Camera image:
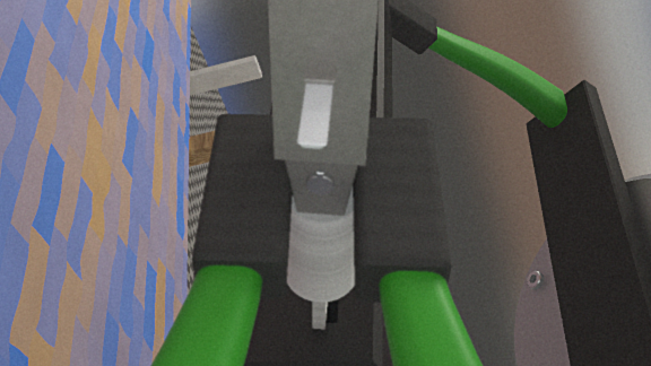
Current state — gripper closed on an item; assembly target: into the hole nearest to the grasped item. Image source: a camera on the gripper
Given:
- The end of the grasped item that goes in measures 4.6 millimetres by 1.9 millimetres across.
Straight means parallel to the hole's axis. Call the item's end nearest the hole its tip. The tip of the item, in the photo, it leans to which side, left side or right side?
left
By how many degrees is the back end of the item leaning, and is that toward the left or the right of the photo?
10.0°, toward the right.
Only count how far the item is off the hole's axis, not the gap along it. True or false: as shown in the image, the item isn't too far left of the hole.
False
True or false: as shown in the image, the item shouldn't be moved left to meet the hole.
True
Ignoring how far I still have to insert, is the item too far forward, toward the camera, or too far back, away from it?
It's too far forward.
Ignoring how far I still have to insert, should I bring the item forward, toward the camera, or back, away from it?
I should bring it back.
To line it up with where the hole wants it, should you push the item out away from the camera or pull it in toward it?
Push out
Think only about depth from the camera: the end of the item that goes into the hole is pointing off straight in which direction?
Away from the camera
